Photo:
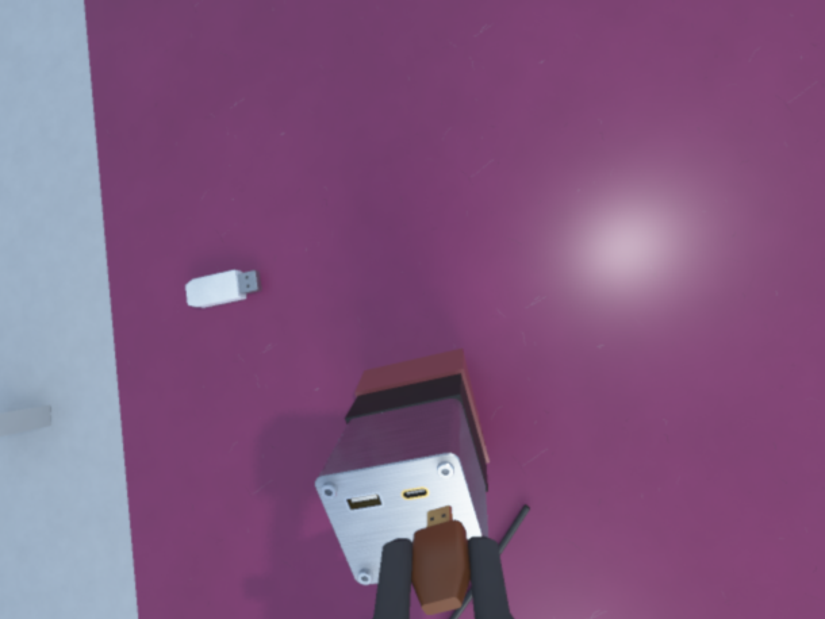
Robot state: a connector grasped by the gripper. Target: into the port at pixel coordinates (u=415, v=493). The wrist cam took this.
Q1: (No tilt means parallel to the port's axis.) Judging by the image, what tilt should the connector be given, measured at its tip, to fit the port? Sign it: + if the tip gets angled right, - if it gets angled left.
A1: 6°

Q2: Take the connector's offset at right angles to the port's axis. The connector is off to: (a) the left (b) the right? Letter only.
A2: b

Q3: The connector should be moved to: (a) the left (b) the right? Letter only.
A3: a

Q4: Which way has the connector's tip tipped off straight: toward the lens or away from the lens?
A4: Toward the lens, by 6°.

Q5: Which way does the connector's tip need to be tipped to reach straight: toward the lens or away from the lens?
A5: Away from the lens, by 6°.

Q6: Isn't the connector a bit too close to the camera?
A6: Yes

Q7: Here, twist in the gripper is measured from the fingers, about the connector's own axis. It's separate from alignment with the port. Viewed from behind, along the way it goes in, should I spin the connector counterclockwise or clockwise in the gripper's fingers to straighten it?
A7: clockwise

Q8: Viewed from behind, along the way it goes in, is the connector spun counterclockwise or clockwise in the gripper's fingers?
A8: counterclockwise
